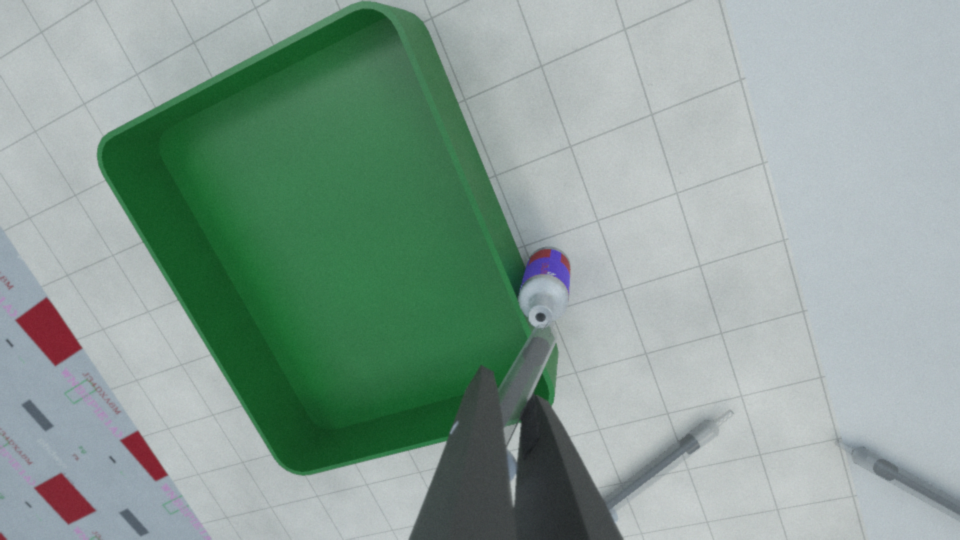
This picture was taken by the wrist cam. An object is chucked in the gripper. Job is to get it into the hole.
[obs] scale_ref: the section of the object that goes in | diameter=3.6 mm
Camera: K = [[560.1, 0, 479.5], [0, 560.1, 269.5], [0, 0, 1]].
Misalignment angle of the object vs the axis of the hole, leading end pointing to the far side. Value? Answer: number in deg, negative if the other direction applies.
5
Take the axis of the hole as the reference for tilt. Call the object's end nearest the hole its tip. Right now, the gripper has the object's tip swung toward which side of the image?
Right
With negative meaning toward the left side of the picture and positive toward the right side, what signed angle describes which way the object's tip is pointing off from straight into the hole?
+8°
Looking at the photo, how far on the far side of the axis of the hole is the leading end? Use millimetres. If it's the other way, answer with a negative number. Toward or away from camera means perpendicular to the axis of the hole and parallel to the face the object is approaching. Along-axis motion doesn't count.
0.6
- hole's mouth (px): [540, 317]
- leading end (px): [551, 323]
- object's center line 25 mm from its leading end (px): [538, 348]
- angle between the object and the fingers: 15°
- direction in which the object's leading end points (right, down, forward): [0.30, -0.25, 0.92]
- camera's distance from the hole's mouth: 22.0 cm
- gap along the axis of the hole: 3.0 mm
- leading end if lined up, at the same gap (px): [539, 320]
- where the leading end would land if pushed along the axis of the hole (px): [551, 320]
